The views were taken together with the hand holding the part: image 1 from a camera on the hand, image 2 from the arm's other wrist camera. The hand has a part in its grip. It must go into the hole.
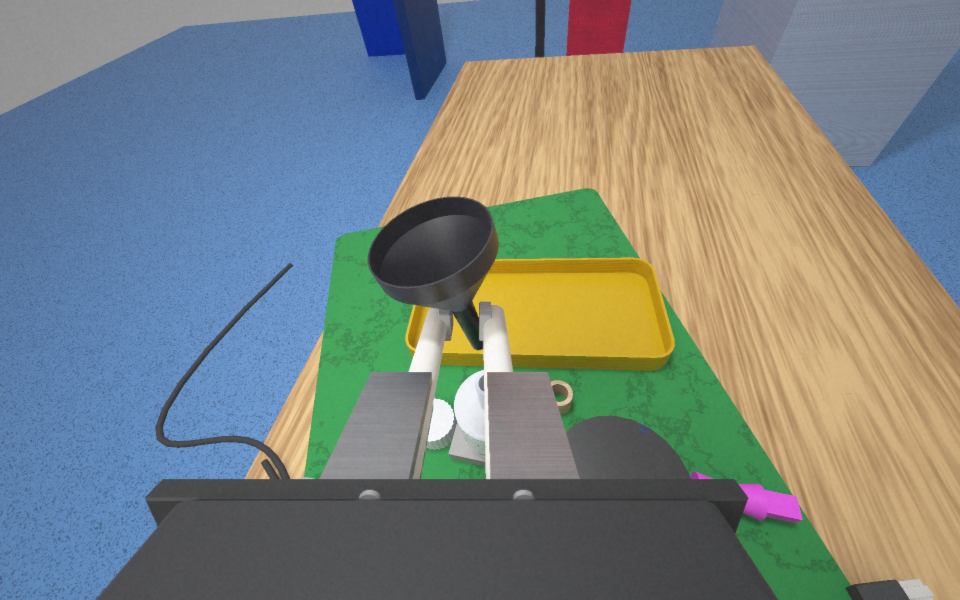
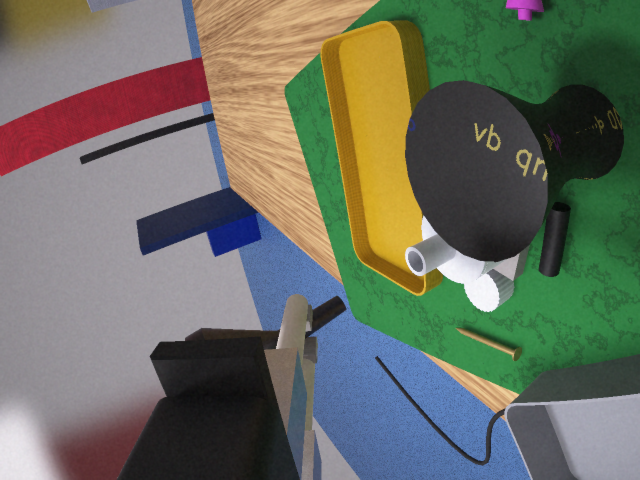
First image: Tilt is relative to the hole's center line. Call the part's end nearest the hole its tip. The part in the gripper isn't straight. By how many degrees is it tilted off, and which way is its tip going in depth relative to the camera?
2°, tip toward the camera
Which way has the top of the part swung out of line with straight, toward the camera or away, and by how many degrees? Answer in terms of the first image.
Away from the camera, 2°
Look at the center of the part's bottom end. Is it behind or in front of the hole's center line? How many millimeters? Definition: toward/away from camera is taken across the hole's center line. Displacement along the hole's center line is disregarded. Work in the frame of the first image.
In front, 5 mm
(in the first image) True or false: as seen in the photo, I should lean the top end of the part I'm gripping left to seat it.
False
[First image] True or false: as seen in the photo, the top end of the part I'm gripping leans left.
True
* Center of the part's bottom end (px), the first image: x=479, y=343
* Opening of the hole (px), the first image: x=488, y=382
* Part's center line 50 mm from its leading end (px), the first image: x=452, y=286
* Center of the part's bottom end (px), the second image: x=341, y=302
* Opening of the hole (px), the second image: x=415, y=261
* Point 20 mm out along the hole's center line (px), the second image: x=390, y=273
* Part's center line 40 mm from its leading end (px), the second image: x=279, y=342
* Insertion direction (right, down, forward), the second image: [0.86, -0.35, 0.37]
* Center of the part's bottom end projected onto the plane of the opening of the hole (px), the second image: x=420, y=263
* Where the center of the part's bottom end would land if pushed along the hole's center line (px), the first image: x=488, y=389
